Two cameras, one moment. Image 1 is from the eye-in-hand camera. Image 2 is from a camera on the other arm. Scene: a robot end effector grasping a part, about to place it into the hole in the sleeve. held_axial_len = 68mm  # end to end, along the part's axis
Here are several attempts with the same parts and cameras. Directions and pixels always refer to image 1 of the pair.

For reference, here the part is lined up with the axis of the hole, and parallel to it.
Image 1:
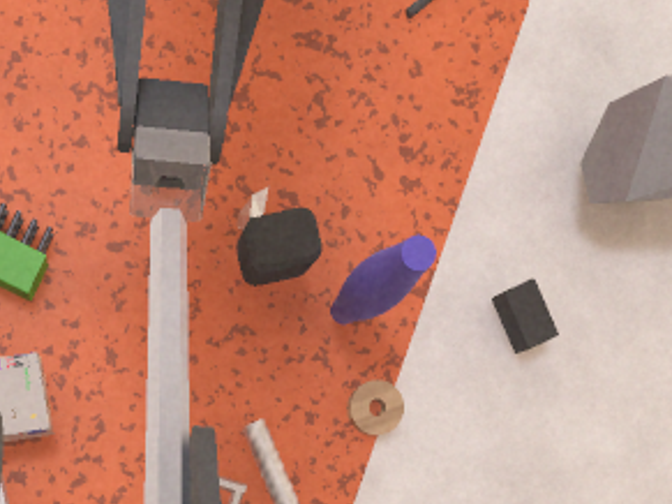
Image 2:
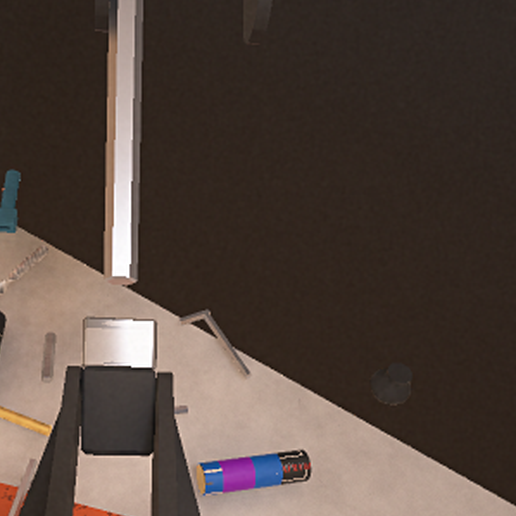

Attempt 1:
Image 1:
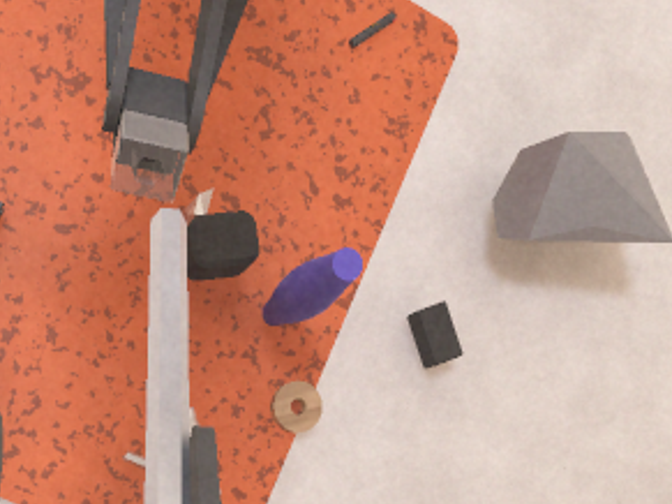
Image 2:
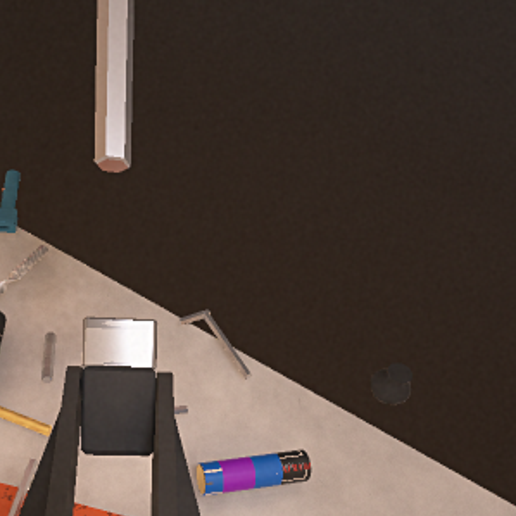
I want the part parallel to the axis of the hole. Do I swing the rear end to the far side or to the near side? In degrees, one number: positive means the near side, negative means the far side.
0

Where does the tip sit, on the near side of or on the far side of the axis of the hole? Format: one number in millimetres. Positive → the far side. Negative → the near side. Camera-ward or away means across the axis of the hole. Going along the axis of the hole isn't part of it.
-8.2

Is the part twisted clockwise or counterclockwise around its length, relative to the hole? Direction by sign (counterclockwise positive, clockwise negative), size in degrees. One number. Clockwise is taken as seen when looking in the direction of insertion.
8
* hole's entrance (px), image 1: (148, 171)

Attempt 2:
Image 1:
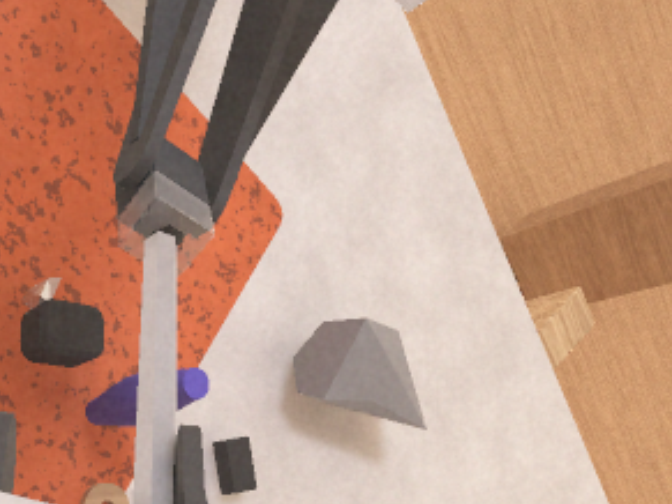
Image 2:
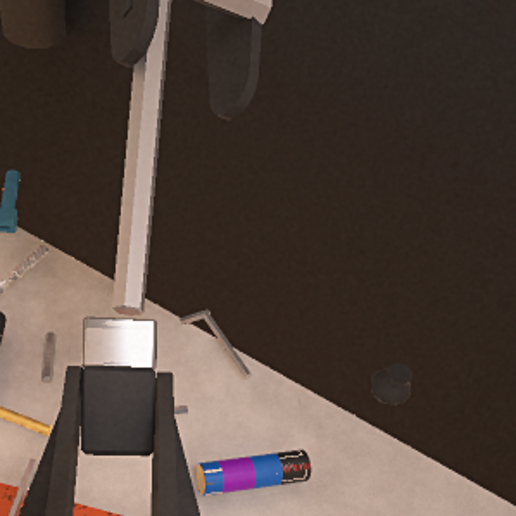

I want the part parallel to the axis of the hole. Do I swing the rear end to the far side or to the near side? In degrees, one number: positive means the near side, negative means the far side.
-1

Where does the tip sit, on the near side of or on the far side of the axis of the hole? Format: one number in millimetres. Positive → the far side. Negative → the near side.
-0.9

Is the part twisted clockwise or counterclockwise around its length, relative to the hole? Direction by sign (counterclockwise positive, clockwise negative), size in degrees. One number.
15
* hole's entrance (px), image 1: (167, 241)

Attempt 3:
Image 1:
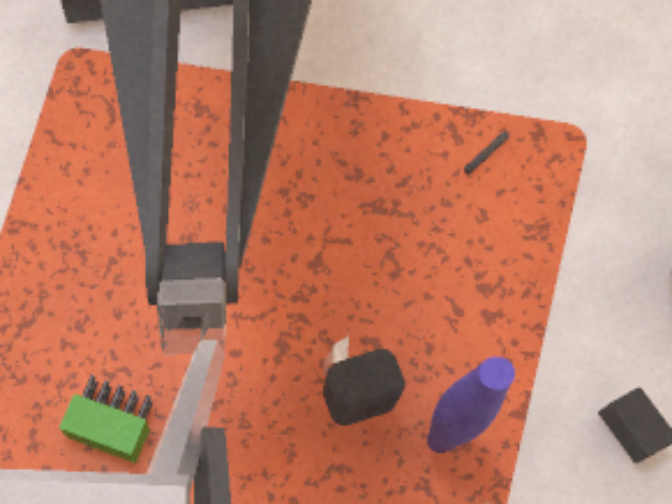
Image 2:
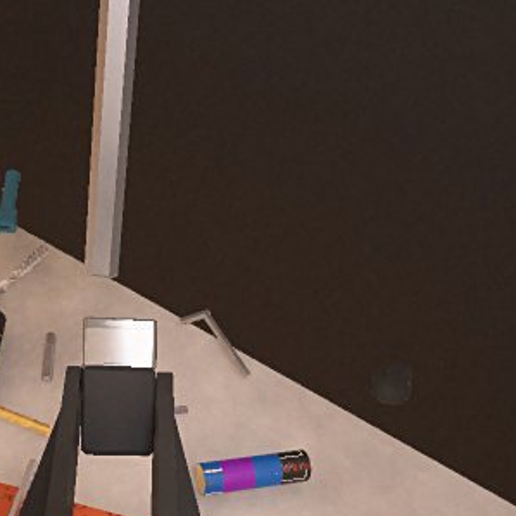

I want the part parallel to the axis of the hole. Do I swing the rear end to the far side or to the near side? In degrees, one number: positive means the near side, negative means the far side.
-20

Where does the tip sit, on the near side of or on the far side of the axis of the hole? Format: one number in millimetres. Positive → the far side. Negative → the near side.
-0.5

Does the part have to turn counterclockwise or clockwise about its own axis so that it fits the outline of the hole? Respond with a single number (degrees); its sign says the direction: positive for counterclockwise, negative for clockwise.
2
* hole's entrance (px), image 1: (191, 329)

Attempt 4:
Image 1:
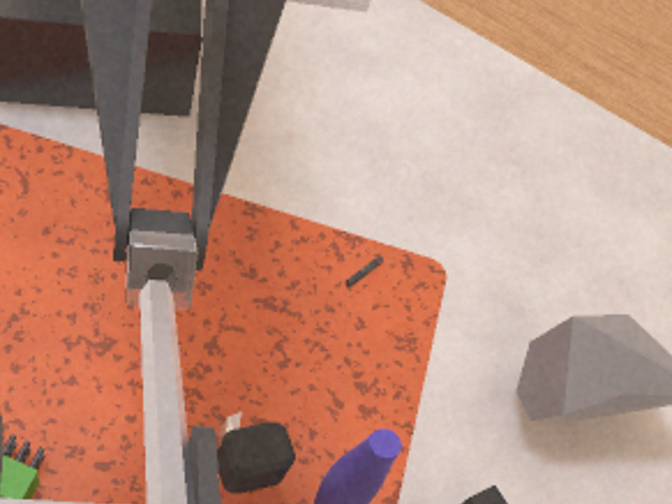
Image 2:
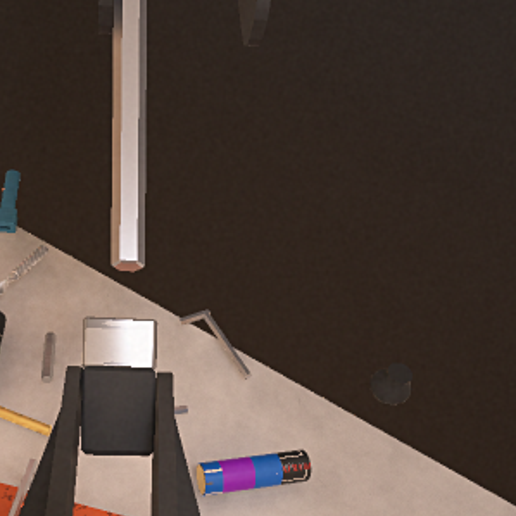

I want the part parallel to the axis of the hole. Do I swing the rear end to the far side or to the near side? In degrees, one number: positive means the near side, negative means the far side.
3

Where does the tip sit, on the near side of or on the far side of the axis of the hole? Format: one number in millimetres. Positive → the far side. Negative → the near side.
-1.2

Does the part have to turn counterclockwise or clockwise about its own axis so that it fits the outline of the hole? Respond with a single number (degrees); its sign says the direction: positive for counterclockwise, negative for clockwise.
0
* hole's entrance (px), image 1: (161, 278)
